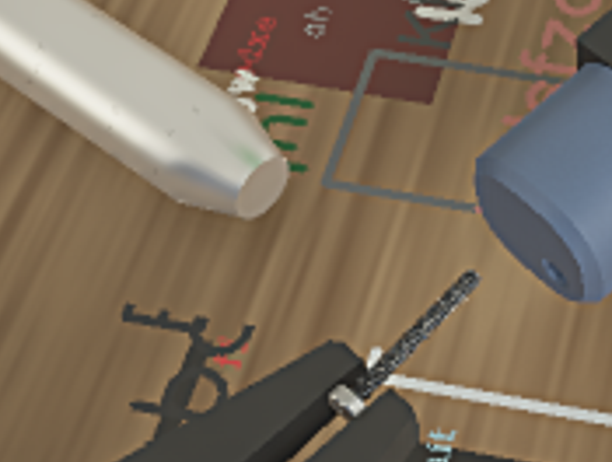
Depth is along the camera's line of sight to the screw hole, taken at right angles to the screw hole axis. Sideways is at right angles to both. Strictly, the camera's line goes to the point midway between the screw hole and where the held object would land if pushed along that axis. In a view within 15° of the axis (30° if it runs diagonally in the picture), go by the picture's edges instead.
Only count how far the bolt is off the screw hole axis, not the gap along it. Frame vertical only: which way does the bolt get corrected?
Toward the bottom
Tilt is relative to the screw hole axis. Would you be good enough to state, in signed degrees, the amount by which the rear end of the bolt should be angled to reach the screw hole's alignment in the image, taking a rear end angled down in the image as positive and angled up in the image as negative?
-3°
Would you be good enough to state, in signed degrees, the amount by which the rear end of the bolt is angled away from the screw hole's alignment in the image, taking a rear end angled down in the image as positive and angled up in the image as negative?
+3°
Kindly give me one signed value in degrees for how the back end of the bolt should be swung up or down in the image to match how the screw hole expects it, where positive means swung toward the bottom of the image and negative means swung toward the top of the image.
-3°
